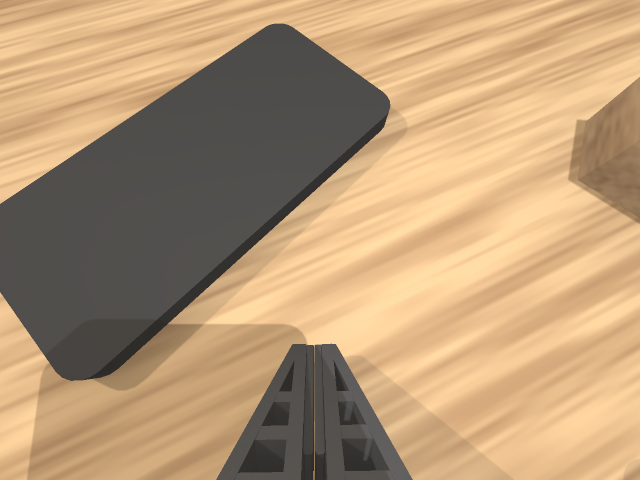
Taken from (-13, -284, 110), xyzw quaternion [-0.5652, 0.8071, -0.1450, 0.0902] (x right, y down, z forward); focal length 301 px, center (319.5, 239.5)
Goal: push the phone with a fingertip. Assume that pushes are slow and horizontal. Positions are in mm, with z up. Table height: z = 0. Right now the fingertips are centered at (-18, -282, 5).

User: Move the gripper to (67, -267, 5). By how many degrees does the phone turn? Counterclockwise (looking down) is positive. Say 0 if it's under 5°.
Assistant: 0

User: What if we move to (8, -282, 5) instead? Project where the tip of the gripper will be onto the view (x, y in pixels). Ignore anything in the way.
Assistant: (289, 289)
